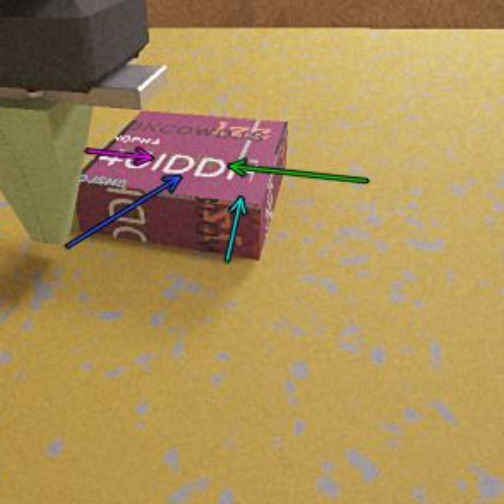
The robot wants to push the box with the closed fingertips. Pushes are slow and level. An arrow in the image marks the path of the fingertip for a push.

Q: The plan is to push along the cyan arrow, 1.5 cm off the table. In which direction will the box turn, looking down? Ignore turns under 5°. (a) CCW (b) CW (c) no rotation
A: a
